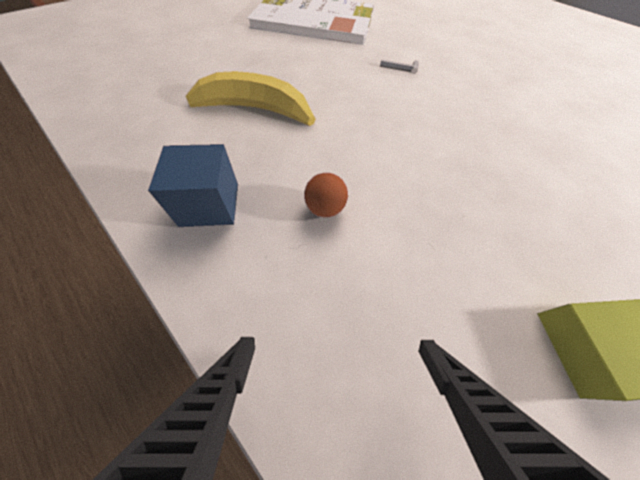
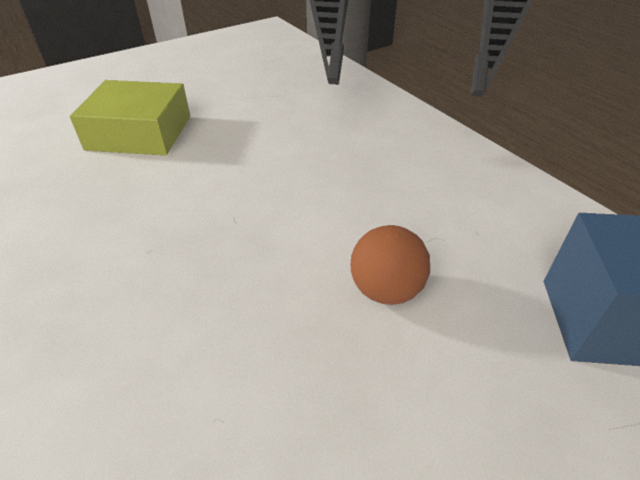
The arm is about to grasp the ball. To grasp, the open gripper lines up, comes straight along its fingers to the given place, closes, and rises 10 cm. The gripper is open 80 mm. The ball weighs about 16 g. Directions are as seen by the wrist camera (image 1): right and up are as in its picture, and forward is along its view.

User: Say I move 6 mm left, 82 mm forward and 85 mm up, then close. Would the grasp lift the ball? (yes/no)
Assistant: yes

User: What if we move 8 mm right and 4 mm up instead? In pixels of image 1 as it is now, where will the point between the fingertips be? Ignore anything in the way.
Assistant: (353, 337)

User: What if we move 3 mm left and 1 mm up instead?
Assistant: (332, 343)
